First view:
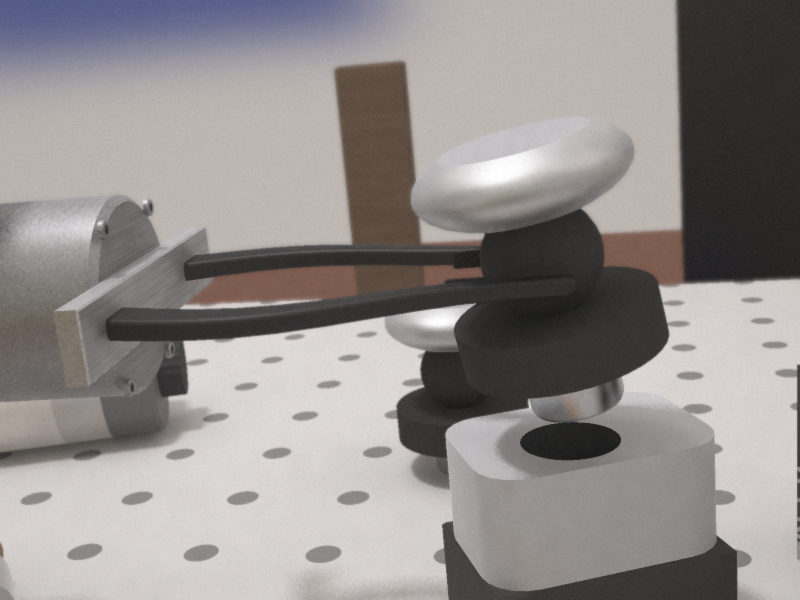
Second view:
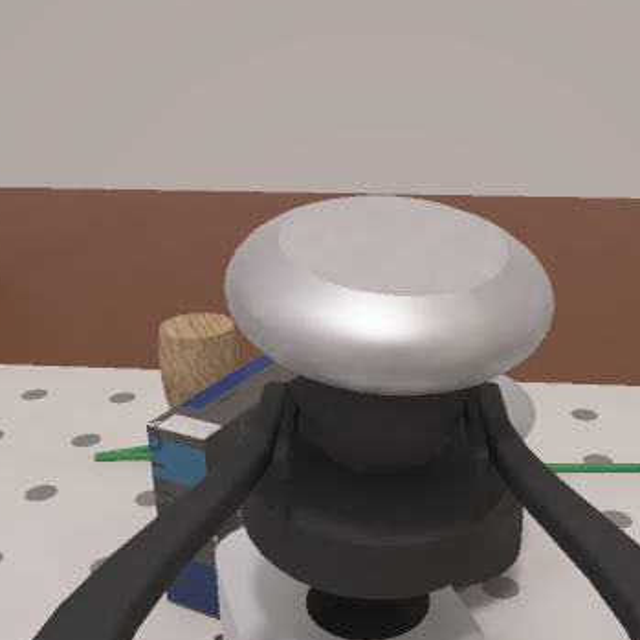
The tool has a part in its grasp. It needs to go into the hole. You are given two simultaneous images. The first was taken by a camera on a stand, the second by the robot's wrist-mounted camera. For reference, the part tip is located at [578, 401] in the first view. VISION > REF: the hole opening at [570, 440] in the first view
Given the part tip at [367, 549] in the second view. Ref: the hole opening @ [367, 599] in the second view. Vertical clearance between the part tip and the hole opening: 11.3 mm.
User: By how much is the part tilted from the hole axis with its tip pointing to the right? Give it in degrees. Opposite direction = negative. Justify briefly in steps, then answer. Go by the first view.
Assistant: Tip at [578, 401]
50 mm back along its center line: [534, 229]
If it were straight, that would be at [569, 220]
The difference has a component of 34.8 px to the left
At about 3.89 px/mm, that's 34.8 / 3.89 = 8.9 mm
Its top leans asin(8.9 / 50) = 10° that way, so its tip points to the right
=> 10
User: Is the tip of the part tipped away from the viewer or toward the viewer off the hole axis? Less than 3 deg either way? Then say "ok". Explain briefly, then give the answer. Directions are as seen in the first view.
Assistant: If it were straight, the part would be seen about 70° from end-on
It's seen about 66° from end-on
Its top leans 70 - 66 = 4° toward the viewer, so its tip points away from the viewer
=> away
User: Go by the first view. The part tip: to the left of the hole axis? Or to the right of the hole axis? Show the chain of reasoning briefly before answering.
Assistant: Tip at [578, 401], hole at [570, 440]
Gap along the axis ≈ 11.3 mm
Pushed straight in, it lands at [580, 439]
Its miss has a component of 10.4 px to the right
Scale that way ≈ 3.68 px/mm
Offset = 10.4 / 3.68 = 2.8 mm
=> right
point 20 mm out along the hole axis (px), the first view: [566, 371]
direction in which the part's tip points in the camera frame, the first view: [0.28, 0.92, 0.29]
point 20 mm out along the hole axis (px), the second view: [367, 522]
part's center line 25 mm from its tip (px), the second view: [375, 460]
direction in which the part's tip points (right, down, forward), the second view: [-0.07, 0.83, 0.55]
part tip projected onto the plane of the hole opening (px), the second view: [368, 591]
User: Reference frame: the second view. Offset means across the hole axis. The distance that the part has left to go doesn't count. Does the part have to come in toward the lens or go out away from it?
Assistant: in
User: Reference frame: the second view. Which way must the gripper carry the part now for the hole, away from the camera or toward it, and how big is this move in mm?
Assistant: Toward the camera, 2.8 mm.
